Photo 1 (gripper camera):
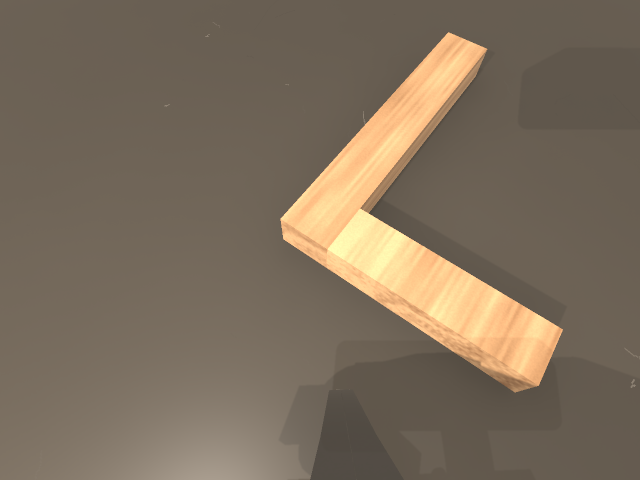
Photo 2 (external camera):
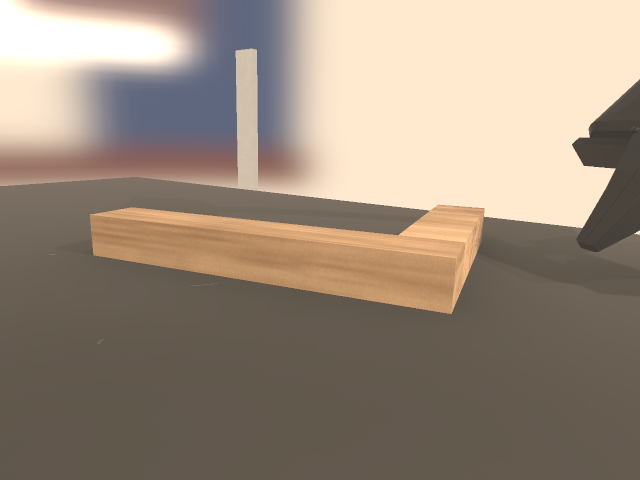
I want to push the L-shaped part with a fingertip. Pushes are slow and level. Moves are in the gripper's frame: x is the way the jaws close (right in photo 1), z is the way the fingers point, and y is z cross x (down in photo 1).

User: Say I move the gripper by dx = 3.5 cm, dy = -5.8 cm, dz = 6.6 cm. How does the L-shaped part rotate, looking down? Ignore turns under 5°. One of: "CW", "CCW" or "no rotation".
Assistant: no rotation
